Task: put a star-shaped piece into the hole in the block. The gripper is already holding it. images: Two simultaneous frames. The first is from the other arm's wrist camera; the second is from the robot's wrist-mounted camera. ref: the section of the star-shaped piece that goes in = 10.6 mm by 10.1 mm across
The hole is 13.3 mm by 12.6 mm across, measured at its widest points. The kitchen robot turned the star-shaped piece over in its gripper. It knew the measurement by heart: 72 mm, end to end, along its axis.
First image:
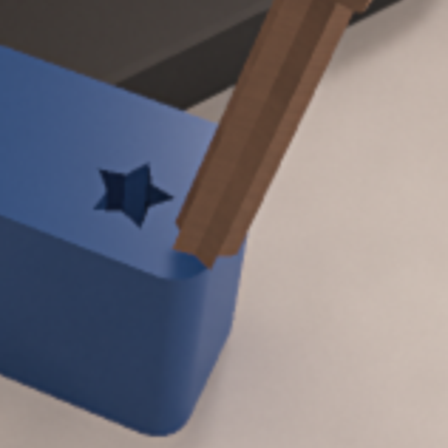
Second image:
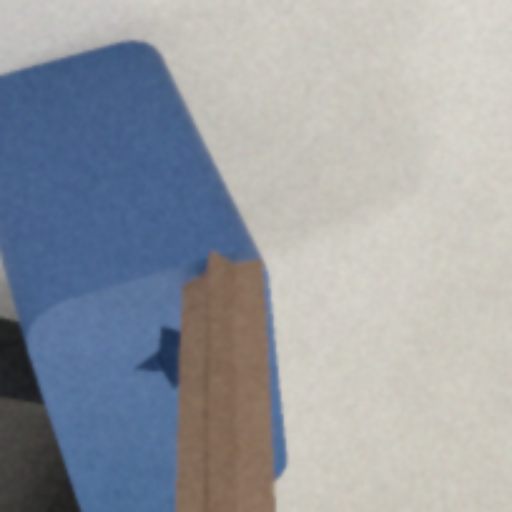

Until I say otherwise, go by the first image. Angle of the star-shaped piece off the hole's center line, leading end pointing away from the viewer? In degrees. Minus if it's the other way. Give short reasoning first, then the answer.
Leading end at (201, 244)
30 mm back along its center line: (273, 89)
If it were straight, that would be at (219, 114)
The difference has a component of 38.9 px away from the viewer
At about 5.41 px/mm, that's 38.9 / 5.41 = 7.2 mm
Its rear end leans asin(7.2 / 30) = 14° that way, so its leading end points toward the viewer
=> -14
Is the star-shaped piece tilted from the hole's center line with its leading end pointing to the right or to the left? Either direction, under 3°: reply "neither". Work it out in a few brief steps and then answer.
Leading end at (201, 244)
30 mm back along its center line: (273, 89)
If it were straight, that would be at (219, 114)
The difference has a component of 52.8 px to the right
At about 7.24 px/mm, that's 52.8 / 7.24 = 7.3 mm
Its rear end leans asin(7.3 / 30) = 14° that way, so its leading end points to the left
=> Left
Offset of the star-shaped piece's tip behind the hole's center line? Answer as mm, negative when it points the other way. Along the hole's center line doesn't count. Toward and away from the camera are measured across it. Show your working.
The first image: leading end at (201, 244), hole at (131, 193)
The second image: leading end at (227, 282), hole at (183, 353)
Let g be the gap along the axis, d the offset away from the first image's camera, and s the offset to the right in the first image
s ≈ 11.6 mm
In the first image it looks -6.8 mm out along the axis: 0.62 g + 0.79 d - 0.03 s = -6.8
In the second image it looks 8.3 mm across the axis (right is positive): -0.98 d - 0.18 s = 8.3
Solving: g = 3.1 mm, d = -10.6 mm
=> -10.6
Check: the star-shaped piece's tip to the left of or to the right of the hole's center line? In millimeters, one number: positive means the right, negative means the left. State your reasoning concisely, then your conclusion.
Leading end at (201, 244), hole at (131, 193)
Gap along the axis ≈ 3.0 mm
Pushed straight in, it lands at (200, 256)
Its miss has a component of 75.3 px to the right
Scale that way ≈ 6.51 px/mm
Offset = 75.3 / 6.51 = 11.6 mm
=> +11.6
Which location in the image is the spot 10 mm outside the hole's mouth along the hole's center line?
(134, 152)
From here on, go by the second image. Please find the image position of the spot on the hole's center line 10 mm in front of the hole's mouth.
(207, 411)
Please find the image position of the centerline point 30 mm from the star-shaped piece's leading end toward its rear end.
(229, 462)
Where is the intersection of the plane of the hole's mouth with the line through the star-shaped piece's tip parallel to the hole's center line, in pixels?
(219, 265)
